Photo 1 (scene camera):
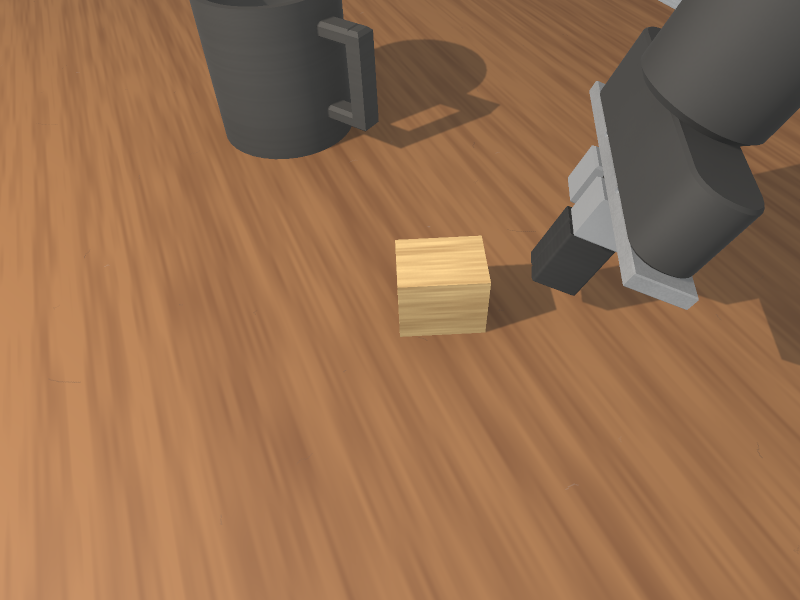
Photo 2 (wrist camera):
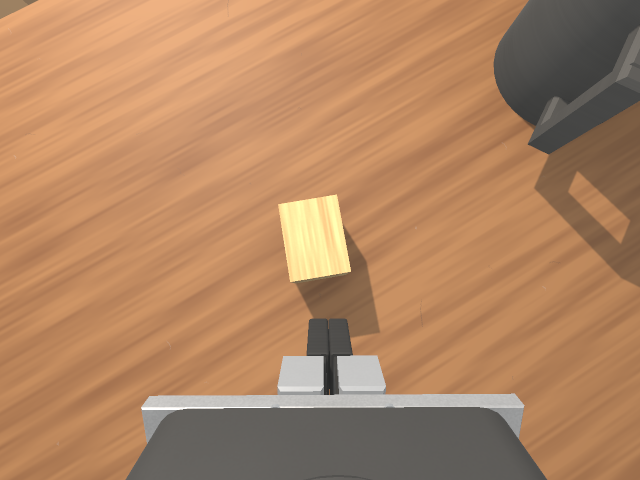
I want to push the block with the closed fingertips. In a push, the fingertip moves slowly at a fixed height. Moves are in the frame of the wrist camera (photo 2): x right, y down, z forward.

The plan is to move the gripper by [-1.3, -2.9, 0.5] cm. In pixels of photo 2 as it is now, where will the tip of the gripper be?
[300, 275]

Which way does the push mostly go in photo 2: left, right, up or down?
up

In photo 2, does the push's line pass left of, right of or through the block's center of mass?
Left of it

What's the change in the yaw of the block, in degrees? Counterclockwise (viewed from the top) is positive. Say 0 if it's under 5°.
-15

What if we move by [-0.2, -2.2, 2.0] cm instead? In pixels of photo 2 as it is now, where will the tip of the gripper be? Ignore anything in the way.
[324, 285]

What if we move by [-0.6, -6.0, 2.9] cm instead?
[315, 215]
